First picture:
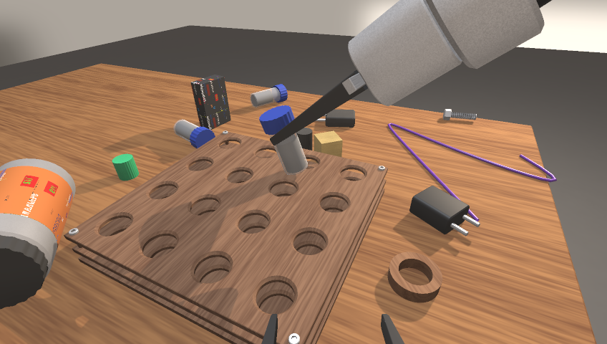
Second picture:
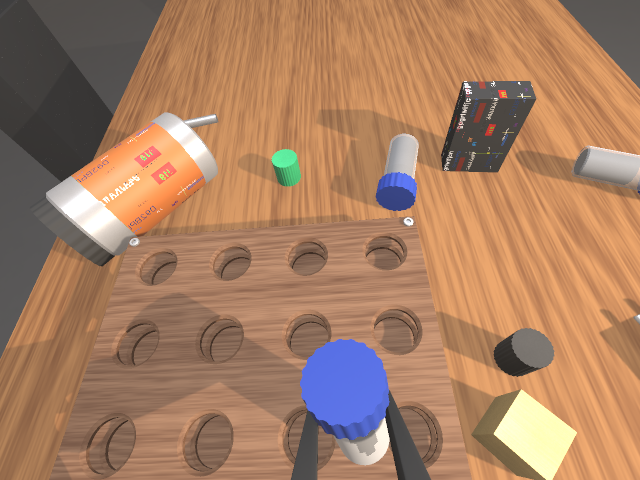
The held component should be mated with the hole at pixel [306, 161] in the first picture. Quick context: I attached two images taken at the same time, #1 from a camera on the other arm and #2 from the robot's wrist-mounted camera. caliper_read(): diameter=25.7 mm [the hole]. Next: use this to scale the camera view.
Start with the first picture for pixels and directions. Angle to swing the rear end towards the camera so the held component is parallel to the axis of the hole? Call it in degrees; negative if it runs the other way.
2
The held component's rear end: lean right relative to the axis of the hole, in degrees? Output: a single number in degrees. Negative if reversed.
-17
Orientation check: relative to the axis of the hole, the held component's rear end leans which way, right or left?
left
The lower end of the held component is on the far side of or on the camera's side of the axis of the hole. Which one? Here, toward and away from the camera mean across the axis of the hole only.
camera's side
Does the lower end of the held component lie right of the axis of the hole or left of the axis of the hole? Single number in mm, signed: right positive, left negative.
-11
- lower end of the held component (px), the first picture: [296, 168]
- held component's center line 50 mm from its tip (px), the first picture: [279, 125]
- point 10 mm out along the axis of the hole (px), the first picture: [306, 153]
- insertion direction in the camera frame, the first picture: [0.02, 0.83, 0.55]
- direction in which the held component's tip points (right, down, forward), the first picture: [0.31, 0.80, 0.51]
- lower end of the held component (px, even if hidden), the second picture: [363, 435]
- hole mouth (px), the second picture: [411, 434]
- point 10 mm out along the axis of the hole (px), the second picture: [414, 433]
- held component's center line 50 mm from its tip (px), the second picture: [348, 393]
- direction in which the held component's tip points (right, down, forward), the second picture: [0.20, 0.72, 0.66]
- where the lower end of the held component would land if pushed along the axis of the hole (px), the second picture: [363, 435]
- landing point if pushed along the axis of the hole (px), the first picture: [296, 172]
